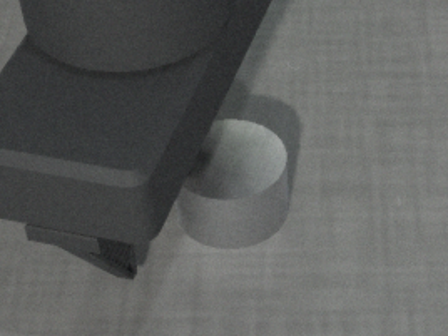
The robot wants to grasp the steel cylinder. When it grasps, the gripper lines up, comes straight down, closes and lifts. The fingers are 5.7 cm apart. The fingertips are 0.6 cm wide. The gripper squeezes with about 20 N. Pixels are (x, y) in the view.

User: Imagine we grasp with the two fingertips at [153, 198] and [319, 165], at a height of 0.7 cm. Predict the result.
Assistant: It's held firmly, and lifts cleanly.
